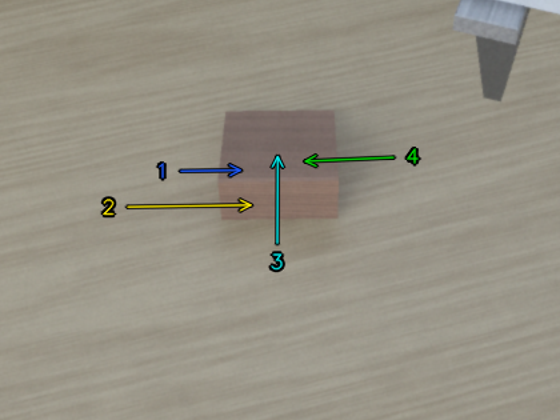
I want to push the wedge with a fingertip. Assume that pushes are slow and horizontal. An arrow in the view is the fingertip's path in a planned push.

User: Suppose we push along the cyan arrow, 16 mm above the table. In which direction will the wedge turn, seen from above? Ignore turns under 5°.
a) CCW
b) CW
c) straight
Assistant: c
